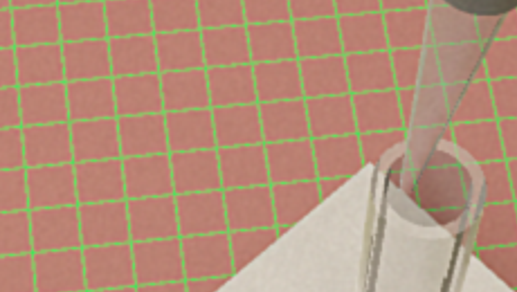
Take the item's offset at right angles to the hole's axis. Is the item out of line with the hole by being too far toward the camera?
Yes
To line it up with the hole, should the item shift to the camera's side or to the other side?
the other side
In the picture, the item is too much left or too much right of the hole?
Too much left
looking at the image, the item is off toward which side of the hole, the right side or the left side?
the left side
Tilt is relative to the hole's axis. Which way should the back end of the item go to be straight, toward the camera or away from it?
Away from the camera, by 2.9°.
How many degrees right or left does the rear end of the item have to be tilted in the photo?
3.8° left.
